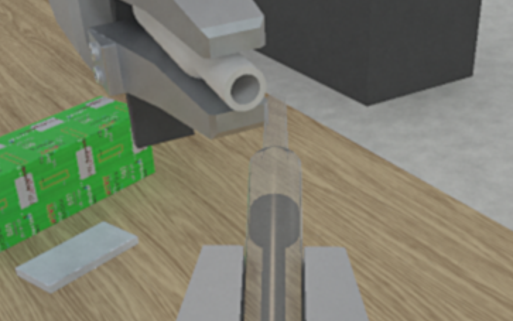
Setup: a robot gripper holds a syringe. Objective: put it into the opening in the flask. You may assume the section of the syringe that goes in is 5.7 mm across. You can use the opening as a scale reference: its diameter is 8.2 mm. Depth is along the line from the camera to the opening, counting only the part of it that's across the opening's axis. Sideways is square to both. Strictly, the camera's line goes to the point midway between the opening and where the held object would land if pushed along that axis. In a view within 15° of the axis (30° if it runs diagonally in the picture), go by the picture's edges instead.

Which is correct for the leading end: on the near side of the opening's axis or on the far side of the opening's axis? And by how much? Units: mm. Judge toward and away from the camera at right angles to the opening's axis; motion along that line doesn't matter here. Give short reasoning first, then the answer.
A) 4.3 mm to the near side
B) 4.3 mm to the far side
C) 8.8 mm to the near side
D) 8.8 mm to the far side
Leading end at [276, 101], opening at [245, 89]
Gap along the axis ≈ 19.7 mm
Pushed straight in, it lands at [242, 69]
Its miss has a component of 14.9 px to the near side
Scale that way ≈ 3.43 px/mm
Offset = 14.9 / 3.43 = 4.3 mm
So: A
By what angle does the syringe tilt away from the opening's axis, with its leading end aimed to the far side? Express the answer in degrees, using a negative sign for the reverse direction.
8
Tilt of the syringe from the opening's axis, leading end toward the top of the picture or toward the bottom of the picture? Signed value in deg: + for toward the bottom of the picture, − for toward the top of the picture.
-27
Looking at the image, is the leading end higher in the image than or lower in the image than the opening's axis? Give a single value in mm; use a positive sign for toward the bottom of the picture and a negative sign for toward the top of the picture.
-3.1
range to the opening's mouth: 20.9 cm
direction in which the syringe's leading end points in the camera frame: [0.01, -0.77, 0.64]
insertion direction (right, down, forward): [-0.42, -0.57, 0.70]
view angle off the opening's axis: 33°
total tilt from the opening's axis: 28°
